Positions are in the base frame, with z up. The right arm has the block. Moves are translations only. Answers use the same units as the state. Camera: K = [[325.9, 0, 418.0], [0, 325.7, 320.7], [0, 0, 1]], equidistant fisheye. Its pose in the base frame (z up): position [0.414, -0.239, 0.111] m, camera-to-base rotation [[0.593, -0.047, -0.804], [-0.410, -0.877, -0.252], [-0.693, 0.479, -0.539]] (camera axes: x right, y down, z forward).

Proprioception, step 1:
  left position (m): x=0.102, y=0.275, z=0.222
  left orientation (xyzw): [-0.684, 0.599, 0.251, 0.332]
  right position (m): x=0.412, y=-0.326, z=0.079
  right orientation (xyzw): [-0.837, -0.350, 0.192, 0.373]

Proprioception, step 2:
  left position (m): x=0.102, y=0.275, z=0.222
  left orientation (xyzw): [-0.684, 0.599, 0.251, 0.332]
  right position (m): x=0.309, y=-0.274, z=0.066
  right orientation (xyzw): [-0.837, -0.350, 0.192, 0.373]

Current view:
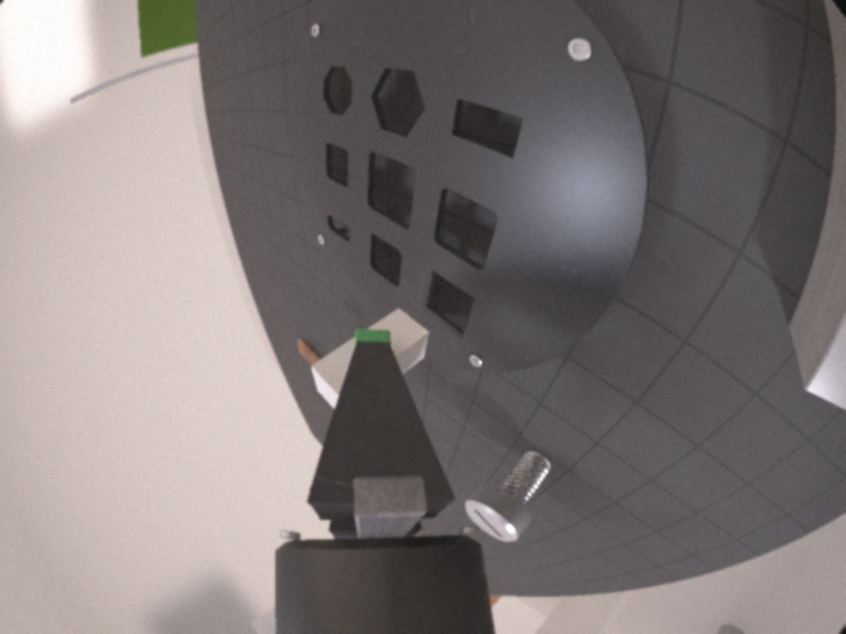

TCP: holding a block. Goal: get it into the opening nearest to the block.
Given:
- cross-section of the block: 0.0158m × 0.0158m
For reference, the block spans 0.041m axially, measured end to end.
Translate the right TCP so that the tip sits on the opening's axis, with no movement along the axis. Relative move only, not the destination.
x=-0.001, y=0.001, z=0.000

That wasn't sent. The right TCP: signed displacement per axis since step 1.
x=-0.103, y=0.052, z=-0.013
